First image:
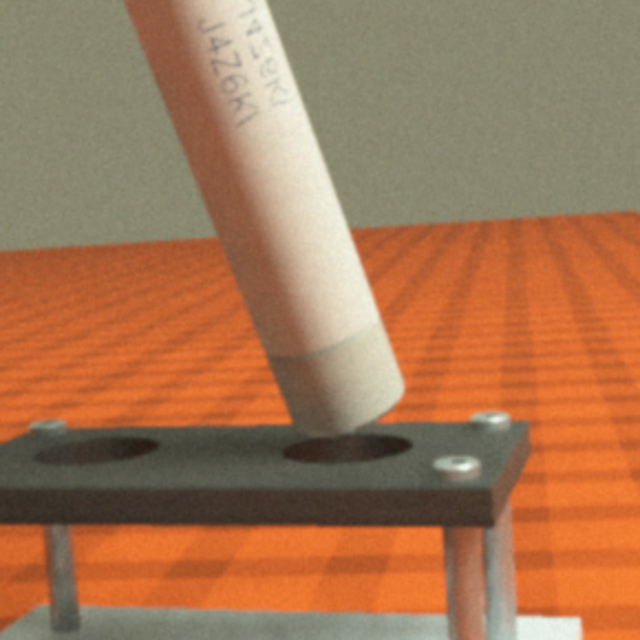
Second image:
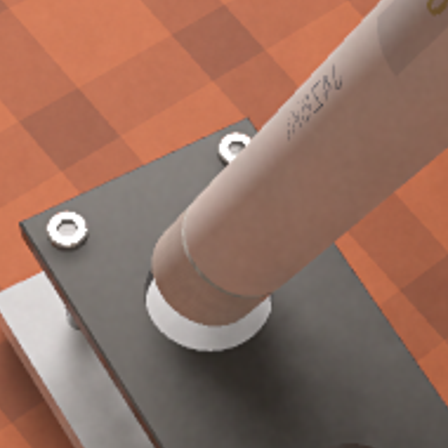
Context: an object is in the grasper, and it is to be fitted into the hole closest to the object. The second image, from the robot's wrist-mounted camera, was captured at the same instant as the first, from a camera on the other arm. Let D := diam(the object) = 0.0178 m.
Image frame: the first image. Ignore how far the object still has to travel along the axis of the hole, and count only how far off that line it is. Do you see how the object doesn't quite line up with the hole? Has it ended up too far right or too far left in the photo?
It's ended up too far right.

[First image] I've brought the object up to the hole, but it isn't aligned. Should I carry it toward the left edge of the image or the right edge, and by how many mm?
The left edge, 0.9 mm

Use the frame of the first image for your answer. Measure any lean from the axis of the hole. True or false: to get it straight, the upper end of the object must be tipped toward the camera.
False

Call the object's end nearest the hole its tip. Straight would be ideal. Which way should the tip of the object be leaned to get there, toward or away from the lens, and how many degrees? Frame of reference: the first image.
Toward the lens, 14.3°

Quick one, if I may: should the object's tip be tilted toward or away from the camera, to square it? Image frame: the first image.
Toward

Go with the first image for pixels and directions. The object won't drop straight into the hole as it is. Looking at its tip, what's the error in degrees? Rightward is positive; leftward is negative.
+15.4°

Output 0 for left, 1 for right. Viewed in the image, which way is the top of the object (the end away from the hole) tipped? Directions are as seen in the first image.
0

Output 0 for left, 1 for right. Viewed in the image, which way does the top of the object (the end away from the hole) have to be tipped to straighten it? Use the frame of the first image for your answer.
1
